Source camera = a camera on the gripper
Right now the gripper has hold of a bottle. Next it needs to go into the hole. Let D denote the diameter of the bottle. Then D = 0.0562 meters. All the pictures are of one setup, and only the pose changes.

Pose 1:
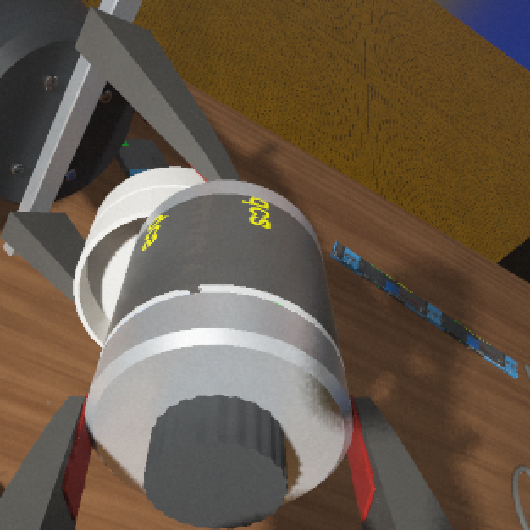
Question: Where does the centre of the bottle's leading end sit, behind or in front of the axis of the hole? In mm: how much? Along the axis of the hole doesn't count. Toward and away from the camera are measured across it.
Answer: 13.5 mm in front
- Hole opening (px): (173, 304)
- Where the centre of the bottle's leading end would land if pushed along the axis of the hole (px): (227, 270)

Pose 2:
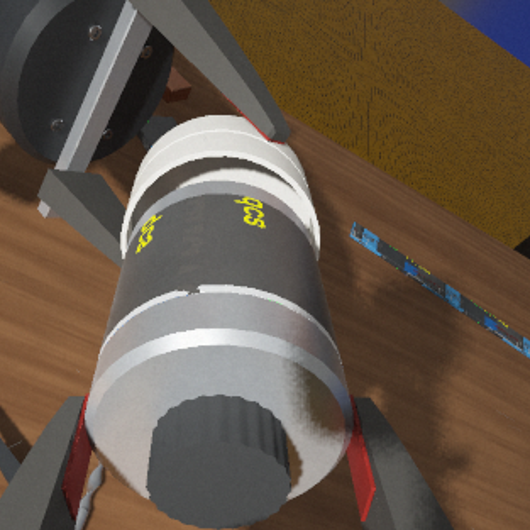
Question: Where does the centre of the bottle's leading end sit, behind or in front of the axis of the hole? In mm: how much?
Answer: 0.0 mm
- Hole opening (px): (220, 253)
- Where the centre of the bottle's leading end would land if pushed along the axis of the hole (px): (220, 253)
